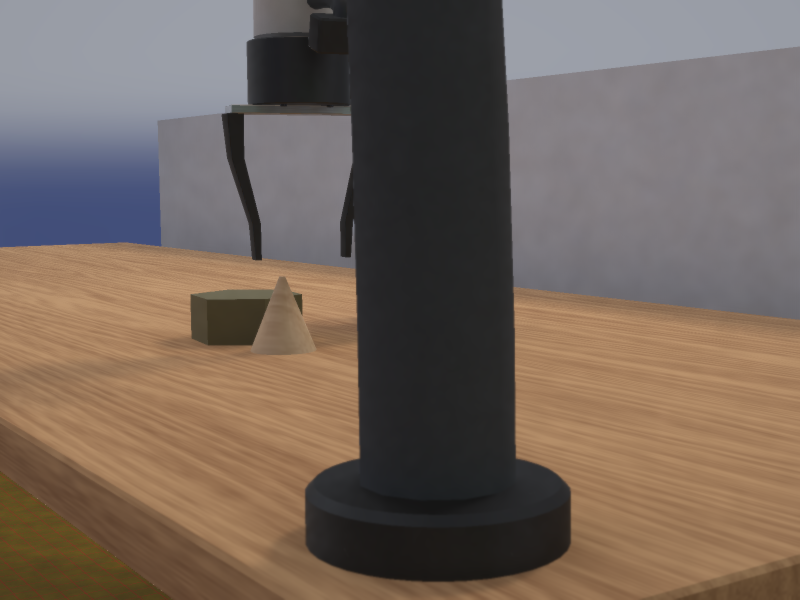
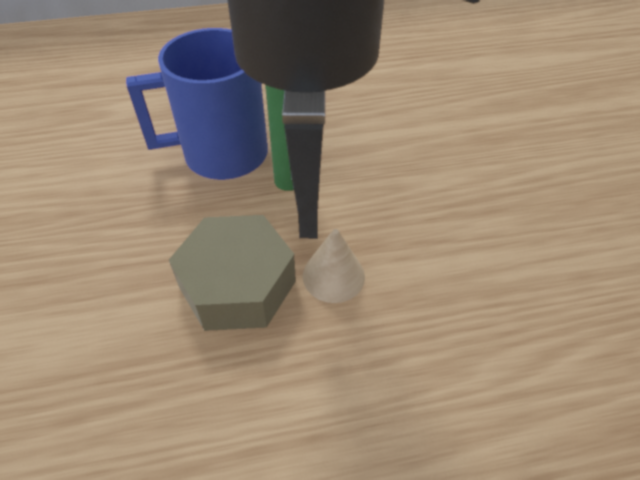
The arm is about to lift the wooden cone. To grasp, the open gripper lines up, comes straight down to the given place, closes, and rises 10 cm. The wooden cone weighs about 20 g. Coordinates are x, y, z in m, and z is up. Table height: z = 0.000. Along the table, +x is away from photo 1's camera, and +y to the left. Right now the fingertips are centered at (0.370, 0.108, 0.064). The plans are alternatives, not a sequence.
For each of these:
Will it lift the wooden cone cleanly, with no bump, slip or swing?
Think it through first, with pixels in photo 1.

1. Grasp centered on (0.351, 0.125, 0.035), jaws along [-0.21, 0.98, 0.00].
Open fingertips: (231, 301) and (320, 299)
Their height above the table: 0.035 m
Way in: clear.
The fingers overlap it by 0.018 m from their tips.
Width at the pads: 0.017 m
Once gripped, the pads press on it about 20° from head-on.
Weight: about 20 g
Center of mass: (283, 330), 0.004 m horizontally from the middle of where it's gripped
The pads can hold that.
Answer: Yes.

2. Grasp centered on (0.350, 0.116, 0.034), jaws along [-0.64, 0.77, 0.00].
Open fingertips: (250, 305) and (323, 299)
Their height above the table: 0.034 m
Way in: clear.
The fingers overlap it by 0.019 m from their tips.
Width at the pads: 0.019 m
Once gripped, the pads press on it about 20° from head-on.
Weight: about 20 g
Center of mass: (283, 330), 0.001 m horizontally from the middle of where it's gripped
The pads can hold that.
Answer: Yes.
